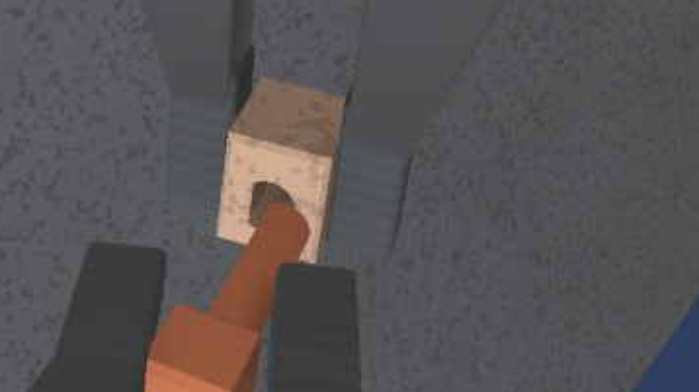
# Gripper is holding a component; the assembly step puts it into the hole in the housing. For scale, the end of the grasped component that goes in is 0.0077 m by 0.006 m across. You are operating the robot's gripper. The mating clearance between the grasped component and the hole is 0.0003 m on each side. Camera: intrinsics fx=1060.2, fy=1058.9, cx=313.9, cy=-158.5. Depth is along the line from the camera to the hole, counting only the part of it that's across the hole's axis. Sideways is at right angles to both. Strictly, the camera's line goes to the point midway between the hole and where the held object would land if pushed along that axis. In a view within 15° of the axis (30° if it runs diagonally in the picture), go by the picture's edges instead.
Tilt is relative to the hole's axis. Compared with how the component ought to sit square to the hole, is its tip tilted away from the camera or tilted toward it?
Toward it

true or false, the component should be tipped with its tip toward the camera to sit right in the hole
false

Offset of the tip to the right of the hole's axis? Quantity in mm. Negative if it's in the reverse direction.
3.1

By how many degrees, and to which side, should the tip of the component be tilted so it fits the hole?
3.6° to the left

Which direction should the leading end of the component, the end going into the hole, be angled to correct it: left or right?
left
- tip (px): [284, 223]
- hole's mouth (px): [267, 207]
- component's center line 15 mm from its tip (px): [240, 304]
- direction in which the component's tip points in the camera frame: [0.34, -0.36, 0.87]
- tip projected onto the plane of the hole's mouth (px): [287, 217]
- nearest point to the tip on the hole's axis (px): [264, 213]
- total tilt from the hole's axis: 8.1°
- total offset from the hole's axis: 3.1 mm
